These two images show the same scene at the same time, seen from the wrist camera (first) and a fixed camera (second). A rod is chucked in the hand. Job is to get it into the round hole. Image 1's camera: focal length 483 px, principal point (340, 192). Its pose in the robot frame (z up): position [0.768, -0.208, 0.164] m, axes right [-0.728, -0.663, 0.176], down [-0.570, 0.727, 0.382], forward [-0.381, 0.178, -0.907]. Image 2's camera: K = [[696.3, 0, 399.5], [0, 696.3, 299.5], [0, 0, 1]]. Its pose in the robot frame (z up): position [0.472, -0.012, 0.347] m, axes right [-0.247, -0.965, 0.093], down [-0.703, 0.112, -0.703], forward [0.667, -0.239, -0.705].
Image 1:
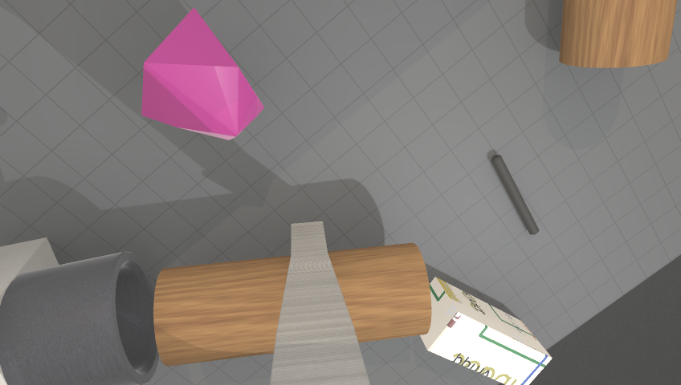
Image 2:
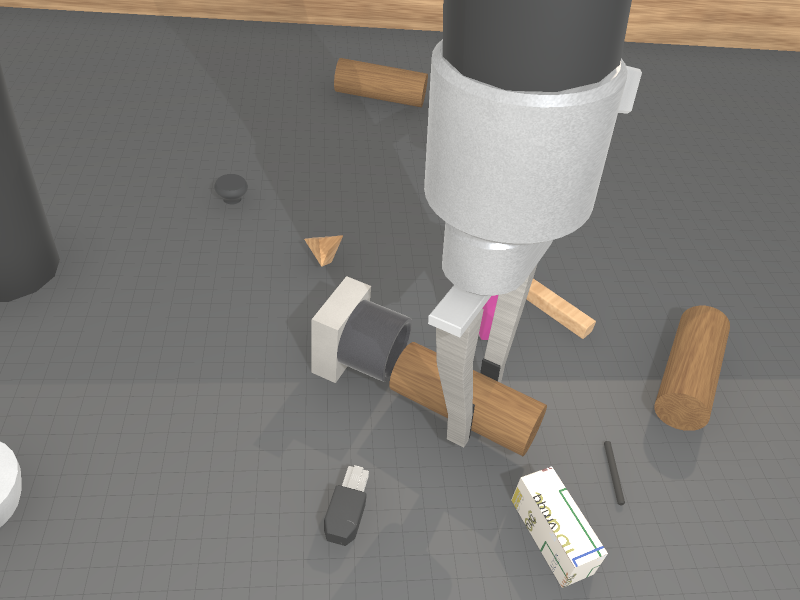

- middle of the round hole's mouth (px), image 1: (138, 315)
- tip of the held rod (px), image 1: (167, 316)
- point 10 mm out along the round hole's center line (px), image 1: (170, 308)
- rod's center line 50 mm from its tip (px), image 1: (315, 299)
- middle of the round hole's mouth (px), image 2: (398, 350)
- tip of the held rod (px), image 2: (403, 366)
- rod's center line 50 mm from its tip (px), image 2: (477, 402)
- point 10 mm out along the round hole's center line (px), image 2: (412, 356)
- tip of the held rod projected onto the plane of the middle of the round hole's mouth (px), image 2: (393, 361)
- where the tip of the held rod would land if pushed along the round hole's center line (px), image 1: (146, 320)
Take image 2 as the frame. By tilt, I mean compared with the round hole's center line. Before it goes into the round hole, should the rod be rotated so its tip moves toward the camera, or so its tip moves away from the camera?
It should be rotated so its tip moves toward the camera.
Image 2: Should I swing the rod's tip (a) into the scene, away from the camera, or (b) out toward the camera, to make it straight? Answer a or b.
b
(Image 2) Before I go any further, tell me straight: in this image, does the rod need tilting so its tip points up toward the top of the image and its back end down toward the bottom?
No
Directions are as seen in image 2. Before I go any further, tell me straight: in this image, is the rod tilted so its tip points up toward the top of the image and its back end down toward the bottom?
Yes
